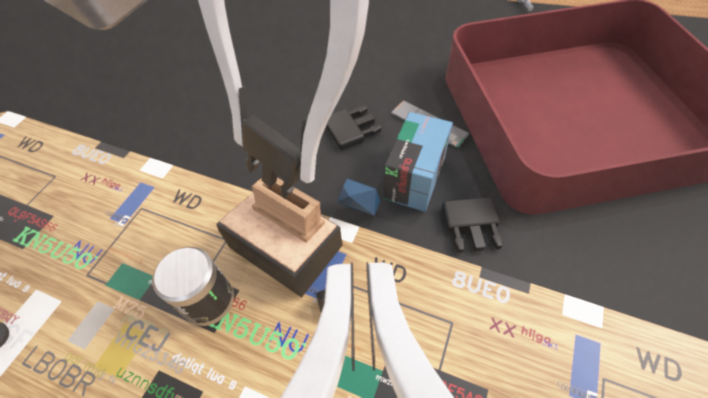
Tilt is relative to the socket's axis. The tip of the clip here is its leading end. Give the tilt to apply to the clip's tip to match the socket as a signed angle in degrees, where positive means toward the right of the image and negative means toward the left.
+9.3°
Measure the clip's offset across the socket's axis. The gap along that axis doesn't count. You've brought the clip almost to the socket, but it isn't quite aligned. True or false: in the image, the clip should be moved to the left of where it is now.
False
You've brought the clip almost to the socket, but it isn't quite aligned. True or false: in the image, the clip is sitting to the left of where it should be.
True
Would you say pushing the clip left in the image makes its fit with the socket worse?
Yes
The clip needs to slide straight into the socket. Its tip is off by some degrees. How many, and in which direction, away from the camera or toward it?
8.6 degrees, away from the camera.
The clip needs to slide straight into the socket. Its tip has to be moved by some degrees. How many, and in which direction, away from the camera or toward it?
8.6 degrees, toward the camera.
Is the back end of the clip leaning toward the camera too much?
Yes
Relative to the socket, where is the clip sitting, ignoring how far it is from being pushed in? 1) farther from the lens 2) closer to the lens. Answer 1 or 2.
2
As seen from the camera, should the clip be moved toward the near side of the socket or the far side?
far
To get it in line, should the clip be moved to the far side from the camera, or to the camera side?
To the far side from the camera, 2.0 mm.
